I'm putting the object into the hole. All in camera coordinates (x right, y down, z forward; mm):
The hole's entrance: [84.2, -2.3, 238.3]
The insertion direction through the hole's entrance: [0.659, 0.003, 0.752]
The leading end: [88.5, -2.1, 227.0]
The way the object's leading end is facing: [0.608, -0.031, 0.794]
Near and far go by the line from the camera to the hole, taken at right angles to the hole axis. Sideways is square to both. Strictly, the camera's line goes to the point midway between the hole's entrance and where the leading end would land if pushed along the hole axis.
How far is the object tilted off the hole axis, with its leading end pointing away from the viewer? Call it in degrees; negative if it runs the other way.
4
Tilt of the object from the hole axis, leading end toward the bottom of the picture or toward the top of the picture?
up
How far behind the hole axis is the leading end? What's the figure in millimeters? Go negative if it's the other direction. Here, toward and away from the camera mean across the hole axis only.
-11
